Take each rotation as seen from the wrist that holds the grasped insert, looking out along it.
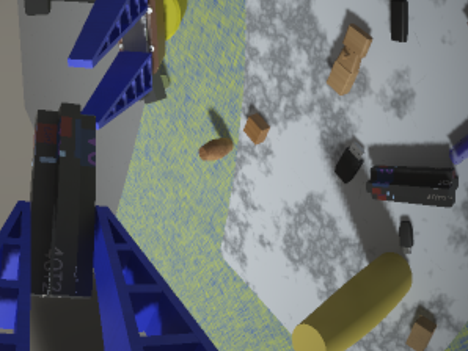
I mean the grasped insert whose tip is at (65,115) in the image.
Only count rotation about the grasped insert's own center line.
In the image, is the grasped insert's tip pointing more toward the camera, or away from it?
away
